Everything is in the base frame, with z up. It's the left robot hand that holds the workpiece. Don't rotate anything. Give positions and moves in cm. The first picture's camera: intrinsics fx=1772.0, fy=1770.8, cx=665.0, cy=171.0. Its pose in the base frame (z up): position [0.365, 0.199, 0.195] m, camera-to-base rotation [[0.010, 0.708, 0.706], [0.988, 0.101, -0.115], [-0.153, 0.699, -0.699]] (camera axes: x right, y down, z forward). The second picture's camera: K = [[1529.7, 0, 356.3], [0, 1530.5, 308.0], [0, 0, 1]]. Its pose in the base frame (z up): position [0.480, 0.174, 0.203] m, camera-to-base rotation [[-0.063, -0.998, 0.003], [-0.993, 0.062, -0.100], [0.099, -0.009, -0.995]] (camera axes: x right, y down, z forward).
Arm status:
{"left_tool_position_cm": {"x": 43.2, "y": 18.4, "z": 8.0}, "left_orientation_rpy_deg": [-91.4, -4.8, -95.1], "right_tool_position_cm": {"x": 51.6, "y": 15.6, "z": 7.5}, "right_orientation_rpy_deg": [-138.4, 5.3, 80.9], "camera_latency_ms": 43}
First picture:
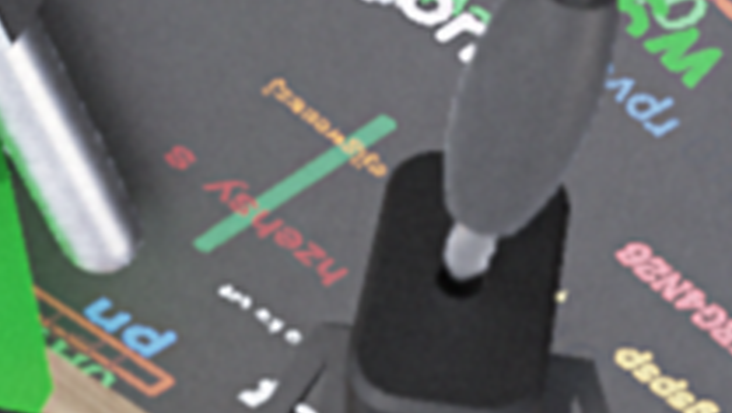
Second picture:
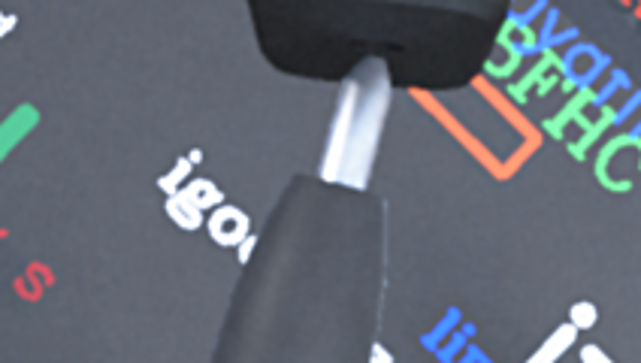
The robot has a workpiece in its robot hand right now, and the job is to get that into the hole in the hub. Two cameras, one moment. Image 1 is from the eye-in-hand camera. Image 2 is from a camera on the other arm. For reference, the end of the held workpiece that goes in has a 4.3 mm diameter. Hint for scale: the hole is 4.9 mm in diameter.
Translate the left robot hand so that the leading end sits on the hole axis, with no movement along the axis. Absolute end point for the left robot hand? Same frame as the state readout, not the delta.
{"x": 43.2, "y": 18.4, "z": 8.0}

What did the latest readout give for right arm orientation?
[-138.4, 5.3, 80.9]
